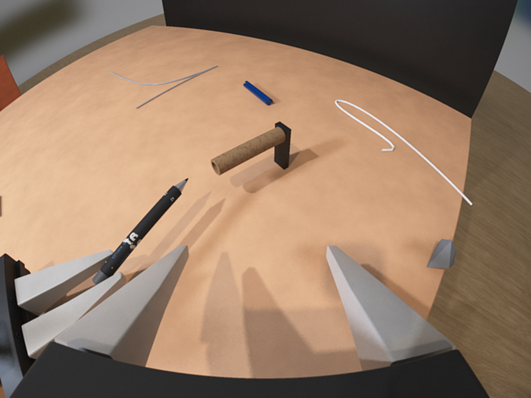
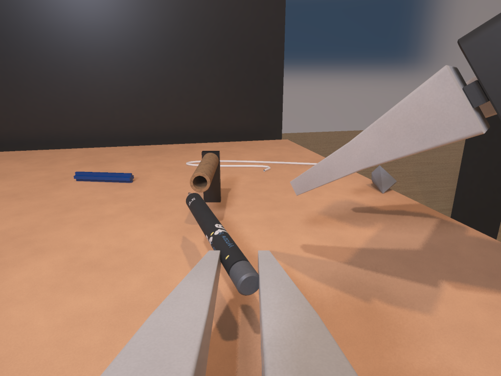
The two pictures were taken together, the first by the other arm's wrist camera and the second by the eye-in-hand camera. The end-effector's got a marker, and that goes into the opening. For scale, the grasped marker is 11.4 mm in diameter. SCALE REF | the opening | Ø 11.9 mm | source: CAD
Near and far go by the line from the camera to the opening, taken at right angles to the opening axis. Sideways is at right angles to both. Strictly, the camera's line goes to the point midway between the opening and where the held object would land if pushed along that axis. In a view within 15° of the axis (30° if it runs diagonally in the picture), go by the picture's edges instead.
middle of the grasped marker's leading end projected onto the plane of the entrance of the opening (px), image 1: (212, 165)
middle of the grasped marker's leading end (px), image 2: (189, 193)
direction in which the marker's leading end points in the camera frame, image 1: [0.50, -0.70, 0.51]
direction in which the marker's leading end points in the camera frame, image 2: [-0.37, -0.31, 0.87]
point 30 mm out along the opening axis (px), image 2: (194, 194)
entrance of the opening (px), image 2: (200, 182)
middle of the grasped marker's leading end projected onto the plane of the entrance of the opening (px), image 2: (194, 182)
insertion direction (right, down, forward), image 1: [0.79, -0.49, 0.38]
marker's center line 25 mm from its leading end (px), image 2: (196, 205)
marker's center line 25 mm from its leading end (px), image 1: (170, 197)
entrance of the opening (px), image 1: (215, 167)
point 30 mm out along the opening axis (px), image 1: (187, 182)
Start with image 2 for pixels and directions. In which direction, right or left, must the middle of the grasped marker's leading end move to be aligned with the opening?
right
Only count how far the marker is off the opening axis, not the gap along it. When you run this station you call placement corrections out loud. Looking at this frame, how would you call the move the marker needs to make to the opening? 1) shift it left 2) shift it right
2
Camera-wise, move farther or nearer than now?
Nearer
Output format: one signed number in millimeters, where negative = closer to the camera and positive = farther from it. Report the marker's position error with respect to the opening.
2.3
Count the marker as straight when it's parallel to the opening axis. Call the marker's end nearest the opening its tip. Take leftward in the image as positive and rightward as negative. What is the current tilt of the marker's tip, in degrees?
20.0°
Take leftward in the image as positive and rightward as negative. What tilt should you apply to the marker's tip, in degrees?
-20.0°
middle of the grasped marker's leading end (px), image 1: (188, 178)
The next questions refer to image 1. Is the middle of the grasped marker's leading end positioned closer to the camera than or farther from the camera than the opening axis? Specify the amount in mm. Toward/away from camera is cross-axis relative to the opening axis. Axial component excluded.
3.2 mm farther
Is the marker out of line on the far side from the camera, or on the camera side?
On the far side from the camera, 3.2 mm.
